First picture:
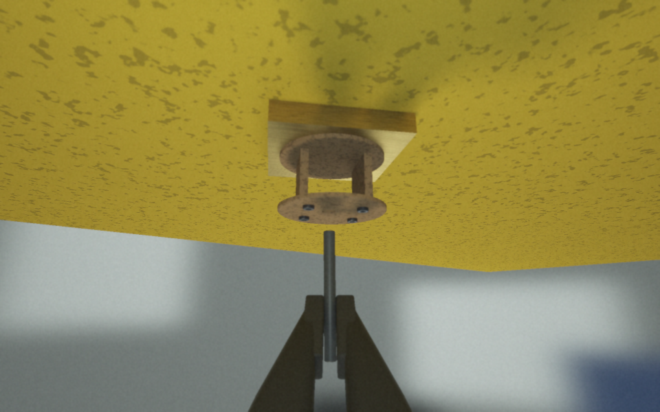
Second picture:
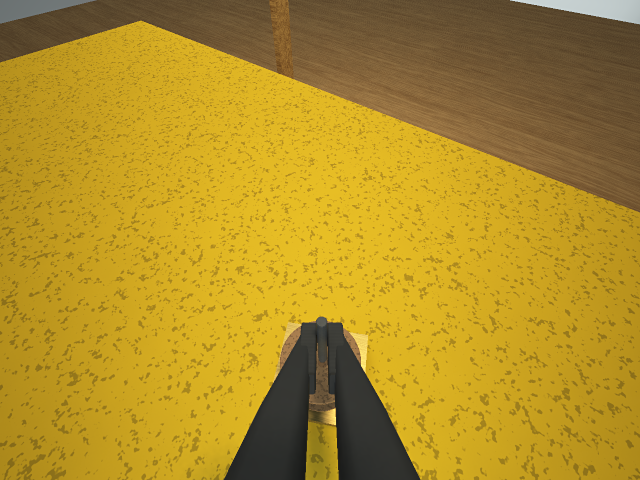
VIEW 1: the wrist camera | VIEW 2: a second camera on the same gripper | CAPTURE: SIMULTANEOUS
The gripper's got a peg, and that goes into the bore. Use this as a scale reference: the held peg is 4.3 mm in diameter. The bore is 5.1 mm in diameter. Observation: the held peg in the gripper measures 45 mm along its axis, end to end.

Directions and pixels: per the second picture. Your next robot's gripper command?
It's lined up and straight, so slide it straight in.

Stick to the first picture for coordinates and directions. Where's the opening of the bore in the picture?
(328, 211)

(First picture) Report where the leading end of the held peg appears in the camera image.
(329, 231)

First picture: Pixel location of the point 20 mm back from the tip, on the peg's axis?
(329, 286)

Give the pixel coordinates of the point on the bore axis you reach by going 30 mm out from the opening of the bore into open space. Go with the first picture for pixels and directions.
(328, 293)

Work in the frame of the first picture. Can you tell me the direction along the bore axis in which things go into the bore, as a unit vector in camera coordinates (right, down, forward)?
[0.00, -0.96, 0.27]

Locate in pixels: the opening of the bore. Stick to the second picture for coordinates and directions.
(322, 362)

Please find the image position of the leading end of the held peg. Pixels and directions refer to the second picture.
(322, 358)

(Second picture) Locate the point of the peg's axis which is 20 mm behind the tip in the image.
(322, 344)

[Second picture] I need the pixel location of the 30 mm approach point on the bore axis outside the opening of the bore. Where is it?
(322, 342)

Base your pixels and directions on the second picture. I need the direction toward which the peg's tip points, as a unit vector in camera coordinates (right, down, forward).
[0.01, 0.60, 0.80]

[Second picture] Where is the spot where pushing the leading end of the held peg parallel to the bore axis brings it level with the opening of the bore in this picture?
(322, 362)

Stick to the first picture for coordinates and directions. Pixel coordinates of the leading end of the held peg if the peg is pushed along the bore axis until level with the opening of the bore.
(329, 211)
